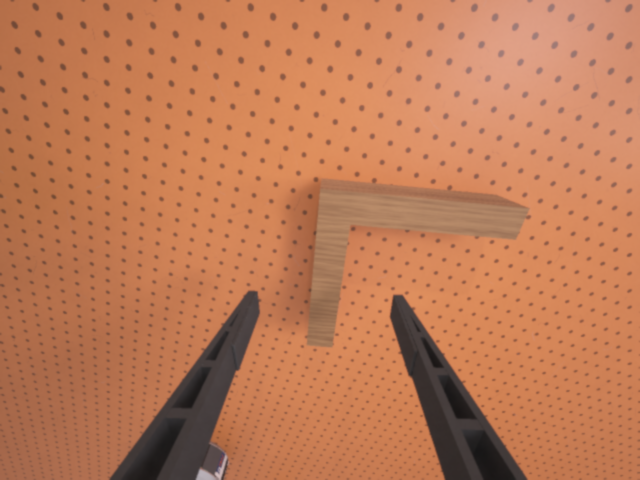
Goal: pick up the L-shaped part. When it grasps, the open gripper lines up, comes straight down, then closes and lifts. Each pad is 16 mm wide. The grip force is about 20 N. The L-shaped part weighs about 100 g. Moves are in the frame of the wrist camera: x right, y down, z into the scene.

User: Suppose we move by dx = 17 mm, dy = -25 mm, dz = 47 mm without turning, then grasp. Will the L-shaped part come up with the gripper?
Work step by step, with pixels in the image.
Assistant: Open fingertips: (296, 253) and (396, 256)
Their height above the table: 16 mm
Way in: clear.
The fingers overlap it by 18 mm from their tips.
Width at the pads: 20 mm
Once gripped, the pads press on it head-on.
Weight: about 100 g
Center of mass: (370, 242), 32 mm horizontally from the middle of where it's gripped
The pads can hold that.
Answer: Yes
